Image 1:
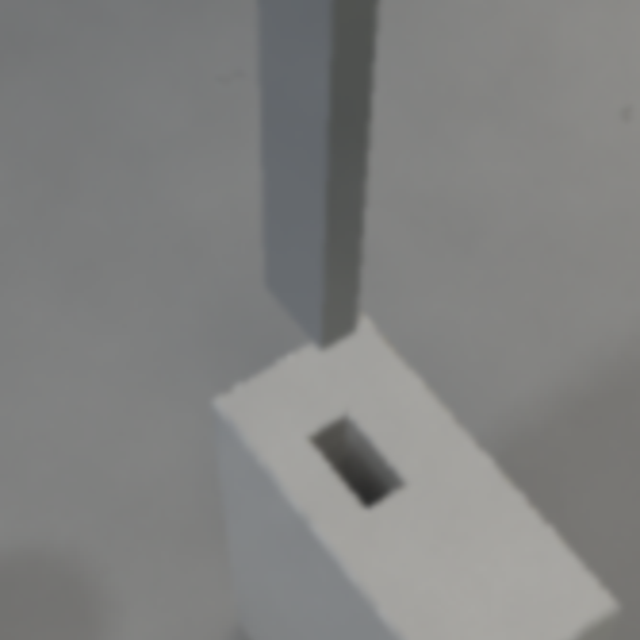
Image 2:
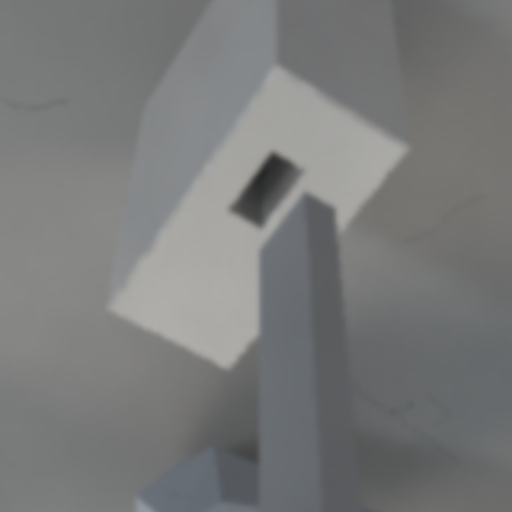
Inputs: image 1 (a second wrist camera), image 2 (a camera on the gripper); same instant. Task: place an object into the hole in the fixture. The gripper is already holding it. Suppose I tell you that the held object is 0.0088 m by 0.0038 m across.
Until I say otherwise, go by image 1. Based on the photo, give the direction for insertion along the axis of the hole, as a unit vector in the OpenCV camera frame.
[-0.01, 0.52, 0.86]
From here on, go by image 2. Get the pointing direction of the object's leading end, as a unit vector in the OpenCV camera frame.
[-0.02, -0.68, 0.73]
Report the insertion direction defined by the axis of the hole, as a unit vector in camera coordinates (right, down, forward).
[0.00, -0.67, 0.74]
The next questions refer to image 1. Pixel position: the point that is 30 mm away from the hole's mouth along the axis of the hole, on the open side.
[363, 269]
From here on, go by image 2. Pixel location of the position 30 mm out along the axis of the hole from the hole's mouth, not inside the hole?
[261, 350]
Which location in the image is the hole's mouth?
[266, 191]
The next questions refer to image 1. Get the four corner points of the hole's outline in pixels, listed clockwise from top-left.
[308, 436], [346, 413], [405, 483], [366, 508]
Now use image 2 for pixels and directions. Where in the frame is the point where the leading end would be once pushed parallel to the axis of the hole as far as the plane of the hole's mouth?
[296, 146]
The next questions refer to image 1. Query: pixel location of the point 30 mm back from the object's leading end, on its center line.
[315, 57]
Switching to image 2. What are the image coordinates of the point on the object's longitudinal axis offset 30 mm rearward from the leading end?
[304, 421]
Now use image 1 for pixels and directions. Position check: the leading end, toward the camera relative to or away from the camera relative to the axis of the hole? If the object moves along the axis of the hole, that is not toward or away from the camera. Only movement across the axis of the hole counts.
Away
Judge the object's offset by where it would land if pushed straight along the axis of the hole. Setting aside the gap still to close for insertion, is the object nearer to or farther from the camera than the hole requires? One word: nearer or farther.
farther
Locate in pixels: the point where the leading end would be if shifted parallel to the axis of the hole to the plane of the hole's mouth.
[311, 411]
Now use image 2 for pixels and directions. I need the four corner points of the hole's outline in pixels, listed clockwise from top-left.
[272, 152], [305, 171], [261, 229], [228, 211]
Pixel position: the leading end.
[296, 227]
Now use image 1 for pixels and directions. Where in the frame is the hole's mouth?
[356, 459]
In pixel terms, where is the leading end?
[310, 311]
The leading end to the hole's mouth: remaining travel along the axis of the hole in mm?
16.8 mm
